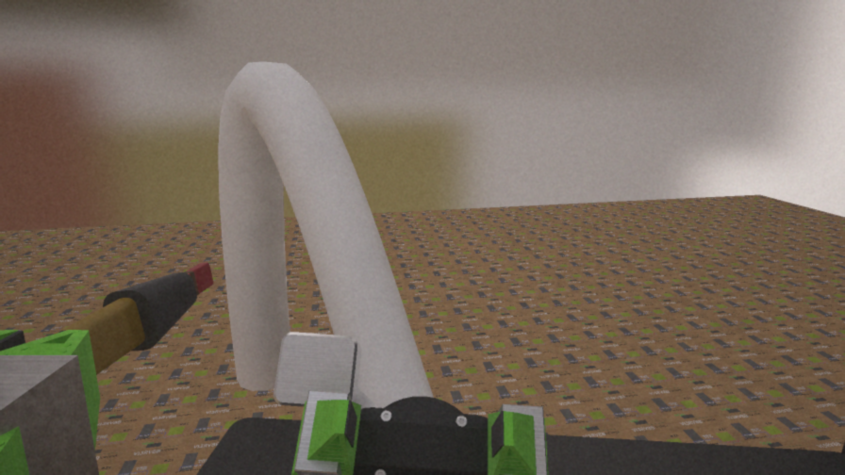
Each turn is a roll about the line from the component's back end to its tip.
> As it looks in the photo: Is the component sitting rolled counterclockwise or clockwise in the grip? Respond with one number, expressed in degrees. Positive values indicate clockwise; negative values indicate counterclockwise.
-7

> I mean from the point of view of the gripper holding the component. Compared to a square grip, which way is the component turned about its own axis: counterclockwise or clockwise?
Counterclockwise
